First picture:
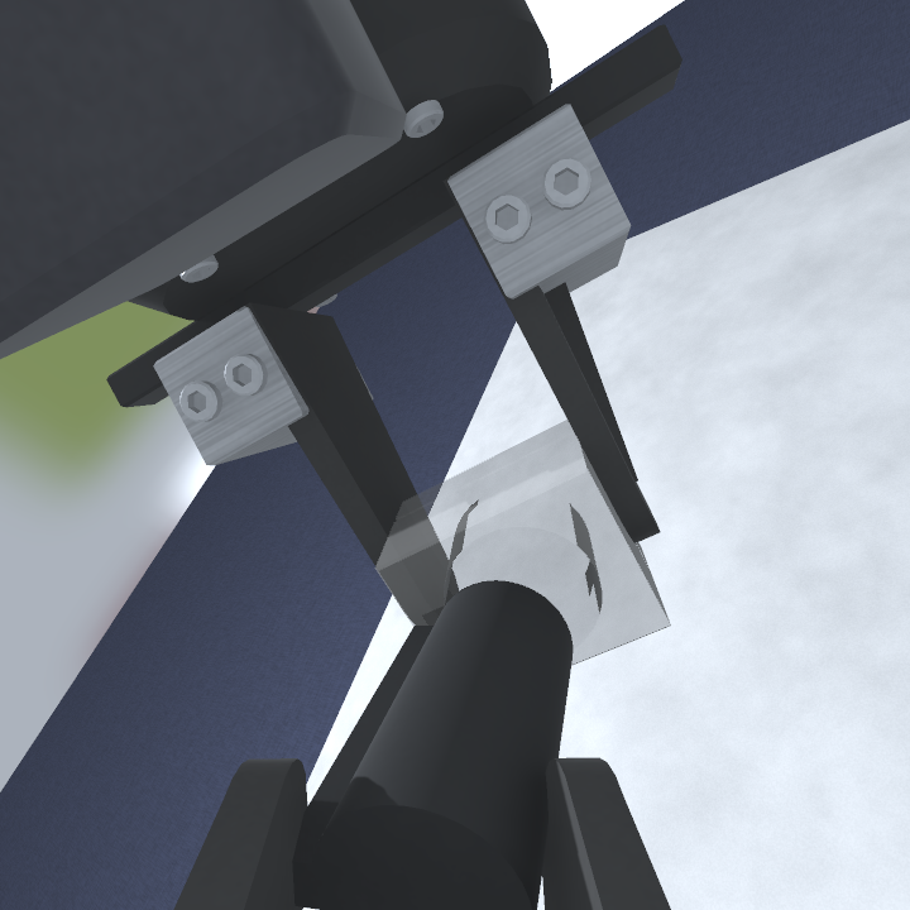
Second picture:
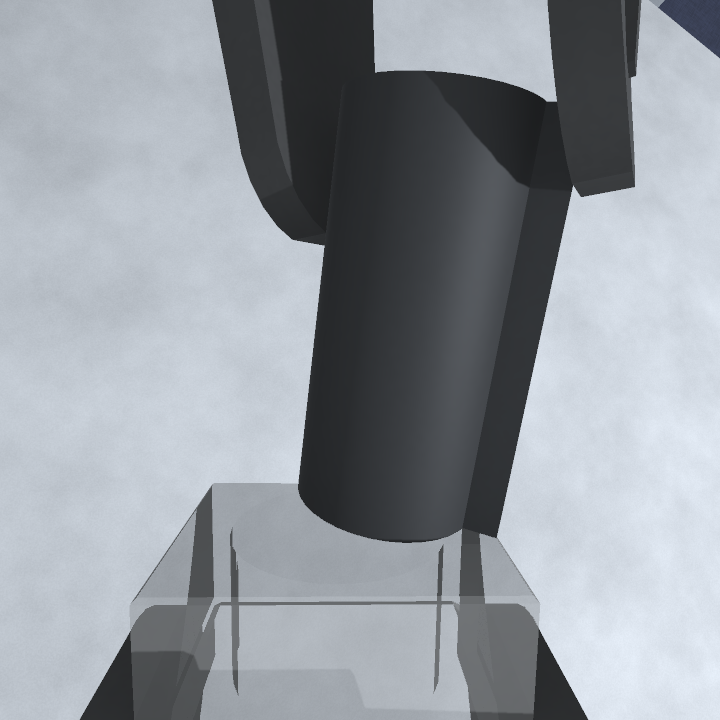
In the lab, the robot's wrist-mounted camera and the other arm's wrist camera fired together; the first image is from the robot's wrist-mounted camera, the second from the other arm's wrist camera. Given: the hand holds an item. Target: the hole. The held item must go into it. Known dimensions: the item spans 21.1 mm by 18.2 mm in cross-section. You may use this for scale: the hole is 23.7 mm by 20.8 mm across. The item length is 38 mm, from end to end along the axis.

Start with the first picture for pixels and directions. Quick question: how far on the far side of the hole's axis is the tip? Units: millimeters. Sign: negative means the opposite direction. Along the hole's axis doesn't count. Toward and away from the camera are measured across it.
5.6
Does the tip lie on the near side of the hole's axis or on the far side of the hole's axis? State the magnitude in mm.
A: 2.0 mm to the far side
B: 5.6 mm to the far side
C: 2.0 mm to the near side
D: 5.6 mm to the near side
B
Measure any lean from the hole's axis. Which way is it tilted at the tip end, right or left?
right
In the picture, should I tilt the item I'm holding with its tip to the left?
Yes
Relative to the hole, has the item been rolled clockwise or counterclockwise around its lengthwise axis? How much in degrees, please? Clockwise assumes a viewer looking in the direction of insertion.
Clockwise, 22°
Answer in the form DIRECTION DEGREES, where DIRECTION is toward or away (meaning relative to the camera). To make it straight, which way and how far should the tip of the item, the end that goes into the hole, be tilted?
toward 3
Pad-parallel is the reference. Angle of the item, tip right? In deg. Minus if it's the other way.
16
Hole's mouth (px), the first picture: x=522, y=598
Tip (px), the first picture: x=503, y=643
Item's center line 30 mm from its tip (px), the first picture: x=444, y=822
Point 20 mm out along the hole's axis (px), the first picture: x=523, y=701
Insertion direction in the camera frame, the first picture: [0.09, -0.33, 0.94]
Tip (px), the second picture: x=384, y=492
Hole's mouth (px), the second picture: x=338, y=526
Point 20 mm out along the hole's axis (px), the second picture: x=340, y=323
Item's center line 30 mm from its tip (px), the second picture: x=429, y=197
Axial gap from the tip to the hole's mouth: 2.1 mm
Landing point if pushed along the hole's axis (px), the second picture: x=383, y=511
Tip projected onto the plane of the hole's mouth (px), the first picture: x=503, y=634
